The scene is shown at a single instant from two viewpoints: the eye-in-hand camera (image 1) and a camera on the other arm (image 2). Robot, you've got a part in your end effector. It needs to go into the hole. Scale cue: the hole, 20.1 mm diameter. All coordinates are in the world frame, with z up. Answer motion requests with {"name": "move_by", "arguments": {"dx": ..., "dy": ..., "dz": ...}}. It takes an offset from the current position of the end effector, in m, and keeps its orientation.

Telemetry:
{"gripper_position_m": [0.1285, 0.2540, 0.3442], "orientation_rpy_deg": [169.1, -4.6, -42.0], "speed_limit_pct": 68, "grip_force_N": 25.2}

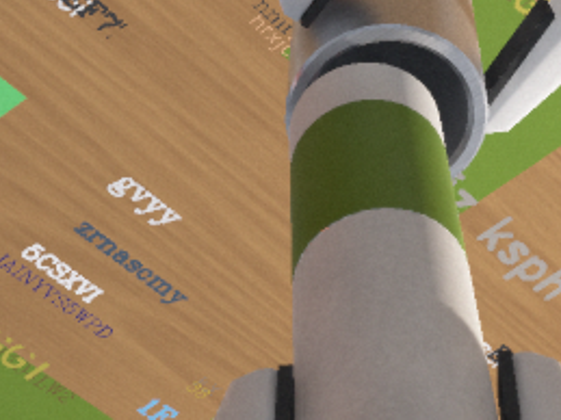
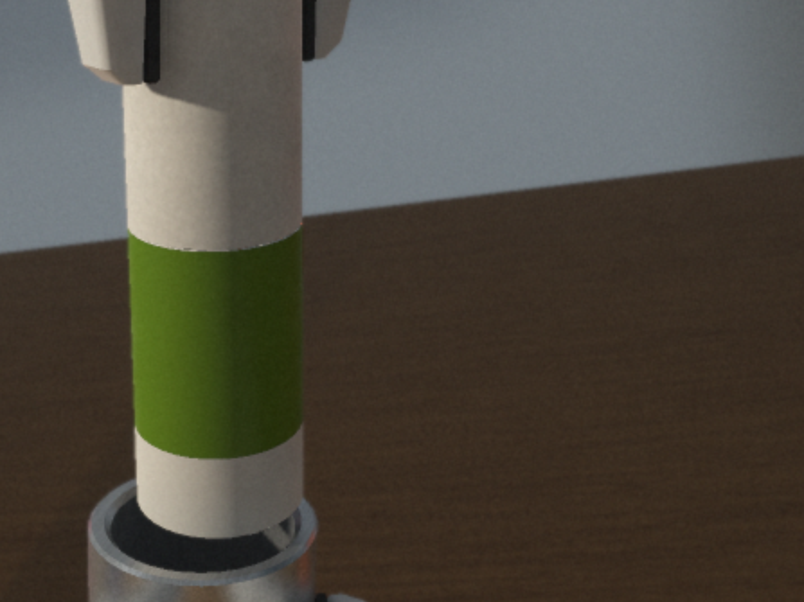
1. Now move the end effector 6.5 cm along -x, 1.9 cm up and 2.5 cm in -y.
{"name": "move_by", "arguments": {"dx": -0.0650, "dy": -0.0250, "dz": 0.0190}}
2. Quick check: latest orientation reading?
[169.1, -4.6, -42.0]
